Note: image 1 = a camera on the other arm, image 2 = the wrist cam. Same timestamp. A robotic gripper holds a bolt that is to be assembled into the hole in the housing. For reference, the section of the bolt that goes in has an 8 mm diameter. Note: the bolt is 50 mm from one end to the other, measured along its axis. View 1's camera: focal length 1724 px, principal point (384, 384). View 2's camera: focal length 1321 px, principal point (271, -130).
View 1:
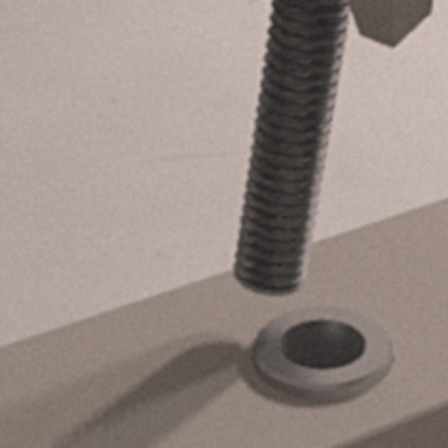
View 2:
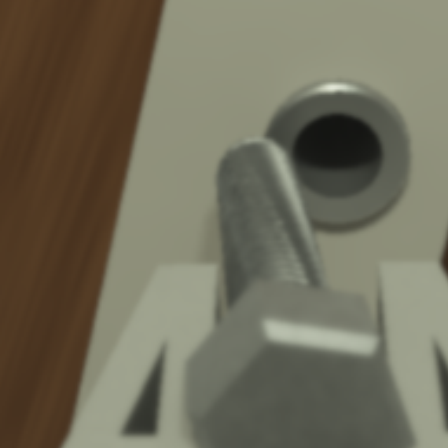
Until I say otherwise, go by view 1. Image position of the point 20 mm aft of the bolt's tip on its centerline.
(295, 110)
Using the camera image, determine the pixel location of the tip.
(268, 278)
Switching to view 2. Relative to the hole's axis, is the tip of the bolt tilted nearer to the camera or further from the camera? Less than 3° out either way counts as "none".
further
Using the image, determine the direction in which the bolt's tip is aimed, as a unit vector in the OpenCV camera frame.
[-0.07, -0.08, 0.99]
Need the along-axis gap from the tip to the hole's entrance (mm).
5
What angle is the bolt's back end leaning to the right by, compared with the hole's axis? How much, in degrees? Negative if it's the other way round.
4.8
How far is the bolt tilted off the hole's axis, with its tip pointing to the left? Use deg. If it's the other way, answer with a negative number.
4.8
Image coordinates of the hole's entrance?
(337, 156)
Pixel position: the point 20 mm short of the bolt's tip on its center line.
(269, 250)
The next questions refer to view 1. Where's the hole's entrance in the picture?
(322, 344)
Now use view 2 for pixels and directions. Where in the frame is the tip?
(255, 175)
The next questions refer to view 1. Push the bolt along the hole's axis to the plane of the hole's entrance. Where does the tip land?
(269, 313)
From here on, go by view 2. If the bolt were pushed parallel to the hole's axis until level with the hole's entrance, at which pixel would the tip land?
(256, 155)
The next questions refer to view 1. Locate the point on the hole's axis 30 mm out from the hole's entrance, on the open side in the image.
(325, 88)
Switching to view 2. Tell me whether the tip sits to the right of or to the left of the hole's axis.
left
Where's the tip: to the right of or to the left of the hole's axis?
left
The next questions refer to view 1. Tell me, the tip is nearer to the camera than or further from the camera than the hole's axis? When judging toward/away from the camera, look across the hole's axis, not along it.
further
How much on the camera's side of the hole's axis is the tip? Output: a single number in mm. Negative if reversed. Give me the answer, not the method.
-6
